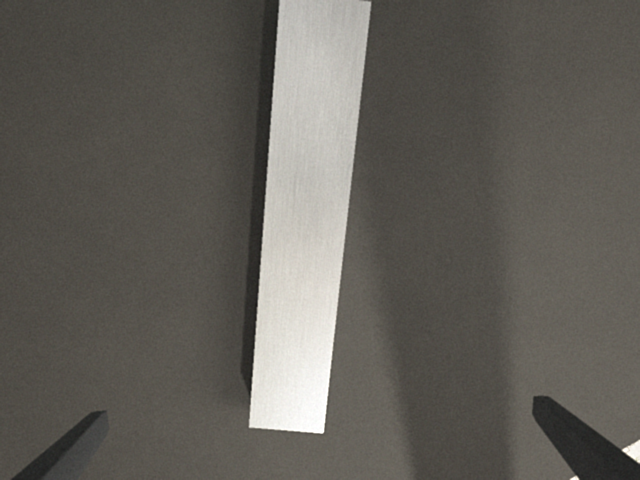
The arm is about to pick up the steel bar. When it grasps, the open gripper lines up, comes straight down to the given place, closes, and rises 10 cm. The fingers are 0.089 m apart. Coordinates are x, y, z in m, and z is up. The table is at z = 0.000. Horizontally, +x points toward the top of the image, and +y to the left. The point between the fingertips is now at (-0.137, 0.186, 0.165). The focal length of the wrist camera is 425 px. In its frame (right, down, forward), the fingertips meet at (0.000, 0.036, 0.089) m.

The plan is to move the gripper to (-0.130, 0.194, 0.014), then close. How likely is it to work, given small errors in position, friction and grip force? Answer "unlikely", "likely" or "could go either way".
could go either way
